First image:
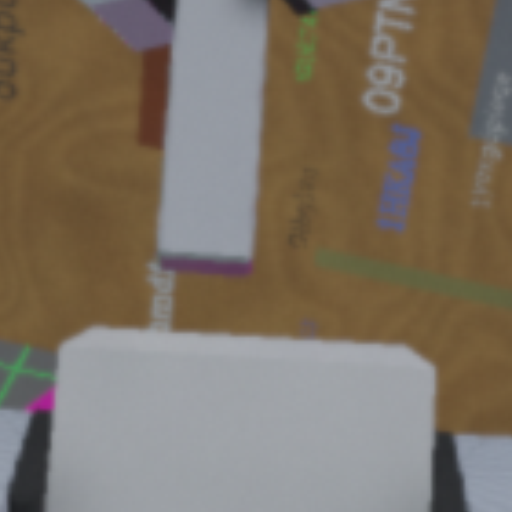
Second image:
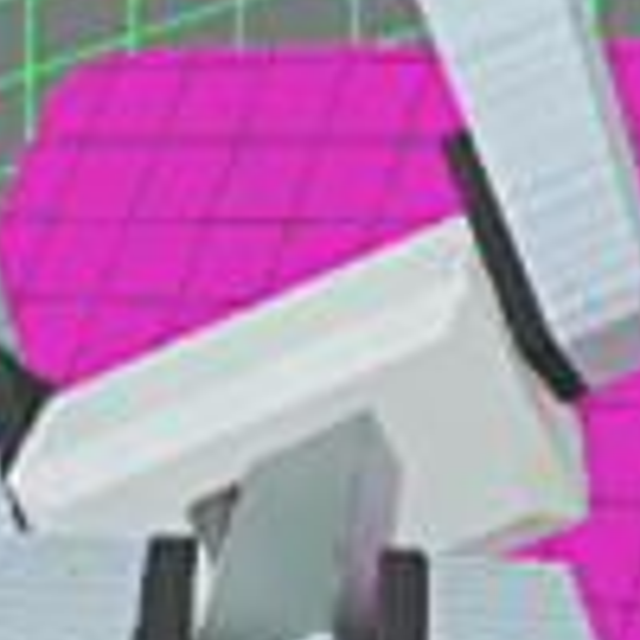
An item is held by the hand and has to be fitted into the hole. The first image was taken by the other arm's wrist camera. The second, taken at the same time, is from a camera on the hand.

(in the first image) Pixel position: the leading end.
(204, 266)

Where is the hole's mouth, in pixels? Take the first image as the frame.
(264, 355)

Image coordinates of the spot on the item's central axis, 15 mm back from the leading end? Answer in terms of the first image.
(215, 105)

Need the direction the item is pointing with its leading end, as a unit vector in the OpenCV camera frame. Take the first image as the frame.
[-0.05, 0.97, -0.26]

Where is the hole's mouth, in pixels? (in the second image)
(270, 519)

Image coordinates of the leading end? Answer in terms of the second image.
(324, 470)

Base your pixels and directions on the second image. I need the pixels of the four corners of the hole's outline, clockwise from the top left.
(182, 509), (319, 449), (359, 529), (222, 588)

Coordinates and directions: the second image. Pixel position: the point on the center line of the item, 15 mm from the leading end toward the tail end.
(305, 559)

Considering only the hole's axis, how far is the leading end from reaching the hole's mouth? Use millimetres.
6.7 mm

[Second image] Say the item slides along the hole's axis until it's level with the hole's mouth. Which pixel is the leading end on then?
(332, 435)

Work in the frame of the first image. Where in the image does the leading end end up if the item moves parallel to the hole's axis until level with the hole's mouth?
(198, 342)

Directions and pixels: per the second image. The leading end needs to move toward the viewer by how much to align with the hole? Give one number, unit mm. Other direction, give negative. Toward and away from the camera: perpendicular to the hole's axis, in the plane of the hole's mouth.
-6.0

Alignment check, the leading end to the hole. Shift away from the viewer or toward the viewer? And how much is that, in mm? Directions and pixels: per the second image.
Away, 6.0 mm

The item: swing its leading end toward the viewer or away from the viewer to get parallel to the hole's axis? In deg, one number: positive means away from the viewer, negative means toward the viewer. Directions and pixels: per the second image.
0
